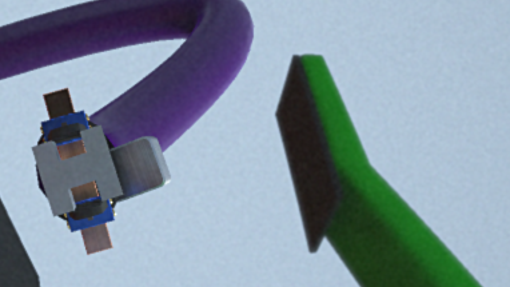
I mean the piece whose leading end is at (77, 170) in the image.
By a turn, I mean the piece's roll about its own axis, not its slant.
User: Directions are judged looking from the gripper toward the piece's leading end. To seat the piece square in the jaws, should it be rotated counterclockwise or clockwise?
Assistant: counterclockwise
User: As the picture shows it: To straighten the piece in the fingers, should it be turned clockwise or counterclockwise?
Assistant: clockwise
